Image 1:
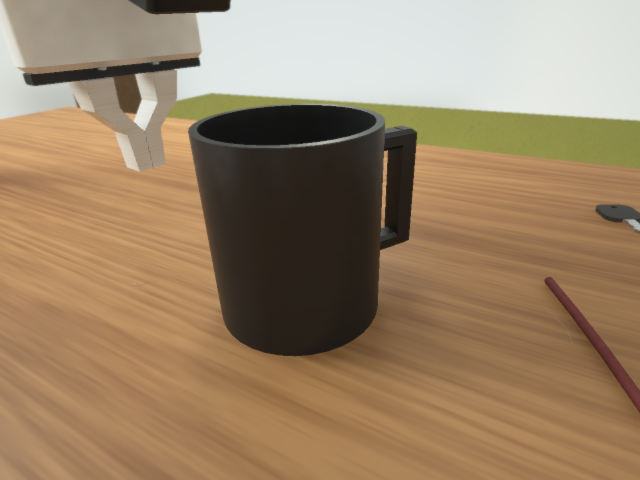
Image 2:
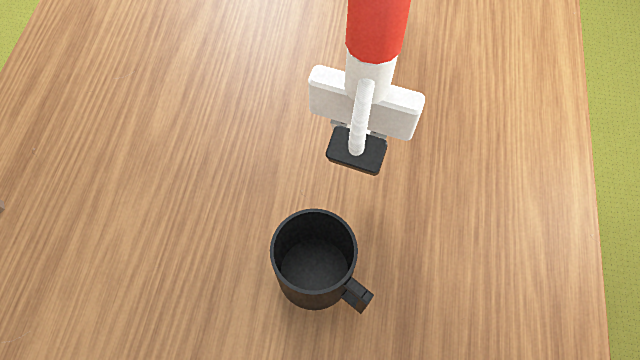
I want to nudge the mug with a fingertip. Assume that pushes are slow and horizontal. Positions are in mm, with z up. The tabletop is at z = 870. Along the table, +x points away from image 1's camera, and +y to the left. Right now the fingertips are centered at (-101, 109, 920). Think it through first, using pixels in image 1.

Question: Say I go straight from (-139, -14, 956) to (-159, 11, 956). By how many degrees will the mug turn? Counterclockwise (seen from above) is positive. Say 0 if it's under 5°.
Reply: Center of mass: (306, 231)
Path: (321, 118) to (273, 128)
Looking along the push, its line passes 34 mm right of the center of mass.
Pushing on the right turns it counterclockwise.
Answer: 26
